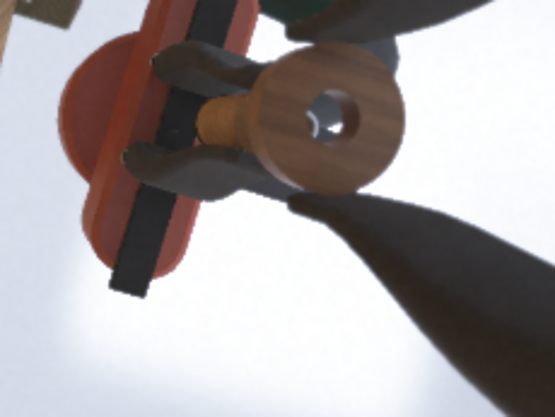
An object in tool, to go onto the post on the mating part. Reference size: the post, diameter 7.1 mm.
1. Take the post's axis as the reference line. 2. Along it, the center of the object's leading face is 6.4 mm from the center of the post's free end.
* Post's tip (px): [303, 126]
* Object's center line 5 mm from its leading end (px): [327, 117]
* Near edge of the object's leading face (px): [246, 116]
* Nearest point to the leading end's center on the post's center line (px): [315, 127]
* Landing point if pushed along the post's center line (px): [304, 117]
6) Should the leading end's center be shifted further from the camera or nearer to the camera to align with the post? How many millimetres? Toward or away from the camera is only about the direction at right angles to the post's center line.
Nearer, 0.2 mm
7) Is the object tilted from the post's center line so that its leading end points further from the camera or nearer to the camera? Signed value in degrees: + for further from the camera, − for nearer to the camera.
0.0
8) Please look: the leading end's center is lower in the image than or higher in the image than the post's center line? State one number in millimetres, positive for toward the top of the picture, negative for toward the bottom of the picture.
1.8
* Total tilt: 0.0°
